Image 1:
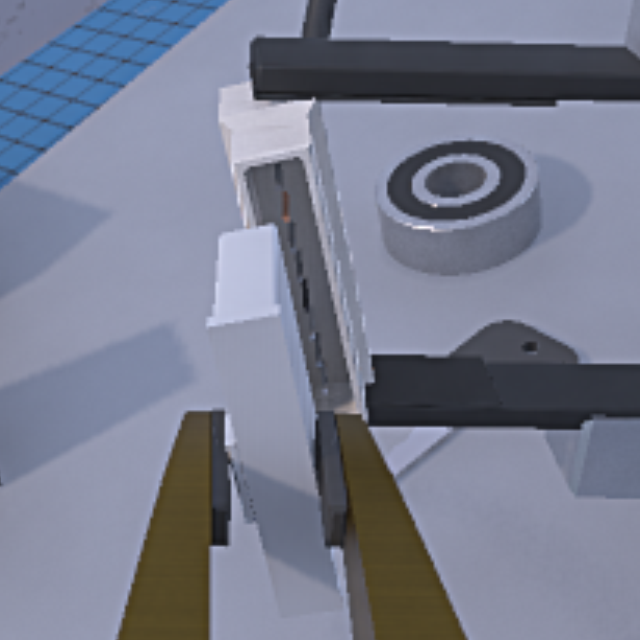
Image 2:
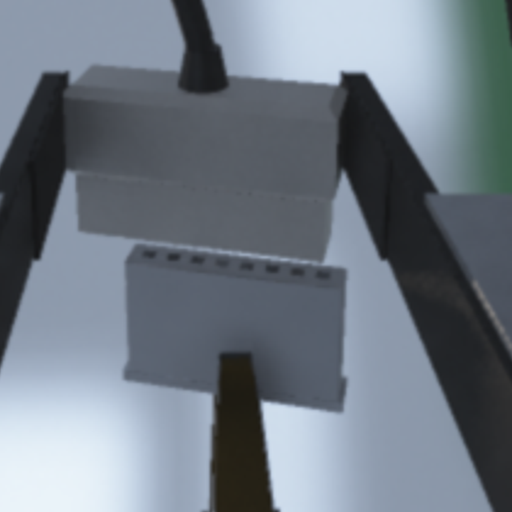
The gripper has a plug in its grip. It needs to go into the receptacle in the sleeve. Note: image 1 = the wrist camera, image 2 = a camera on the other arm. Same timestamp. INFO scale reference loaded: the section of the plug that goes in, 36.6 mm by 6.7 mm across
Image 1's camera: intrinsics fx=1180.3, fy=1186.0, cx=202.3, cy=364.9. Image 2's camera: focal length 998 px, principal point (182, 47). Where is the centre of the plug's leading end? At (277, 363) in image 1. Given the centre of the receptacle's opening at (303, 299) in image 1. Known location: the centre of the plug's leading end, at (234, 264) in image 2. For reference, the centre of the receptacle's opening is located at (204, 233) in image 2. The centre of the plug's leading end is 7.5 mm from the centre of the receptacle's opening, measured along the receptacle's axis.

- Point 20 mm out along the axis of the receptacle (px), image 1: (309, 384)
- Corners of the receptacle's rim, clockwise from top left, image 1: (242, 168), (302, 155), (358, 416), (304, 426)
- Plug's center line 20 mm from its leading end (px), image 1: (279, 459)
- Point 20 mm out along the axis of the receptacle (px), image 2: (205, 340)
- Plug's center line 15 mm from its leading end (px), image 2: (234, 341)
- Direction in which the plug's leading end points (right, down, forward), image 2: [-0.01, -0.95, -0.32]
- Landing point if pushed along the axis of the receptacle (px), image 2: (234, 224)
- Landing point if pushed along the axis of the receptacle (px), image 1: (276, 333)

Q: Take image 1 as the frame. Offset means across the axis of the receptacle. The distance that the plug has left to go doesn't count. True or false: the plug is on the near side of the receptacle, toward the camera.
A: False

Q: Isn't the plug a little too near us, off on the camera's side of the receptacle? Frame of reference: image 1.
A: No

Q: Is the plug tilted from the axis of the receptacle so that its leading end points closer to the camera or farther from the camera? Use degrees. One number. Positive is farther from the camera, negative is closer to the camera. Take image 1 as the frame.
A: 0

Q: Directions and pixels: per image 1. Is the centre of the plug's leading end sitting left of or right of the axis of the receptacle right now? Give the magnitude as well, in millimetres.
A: Left, 3.6 mm

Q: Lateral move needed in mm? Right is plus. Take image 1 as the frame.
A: 3.6 mm

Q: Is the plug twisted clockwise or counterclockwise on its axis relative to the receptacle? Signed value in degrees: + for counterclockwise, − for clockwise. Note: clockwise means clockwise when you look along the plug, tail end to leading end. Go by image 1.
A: -1

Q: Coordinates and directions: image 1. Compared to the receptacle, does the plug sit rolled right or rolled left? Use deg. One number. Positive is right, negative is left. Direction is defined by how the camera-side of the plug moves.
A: 1

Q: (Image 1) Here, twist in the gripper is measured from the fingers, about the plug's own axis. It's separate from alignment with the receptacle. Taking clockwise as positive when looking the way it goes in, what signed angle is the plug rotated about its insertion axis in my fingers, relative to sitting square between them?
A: -14°

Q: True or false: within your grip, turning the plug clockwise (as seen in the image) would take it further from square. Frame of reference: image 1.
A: False
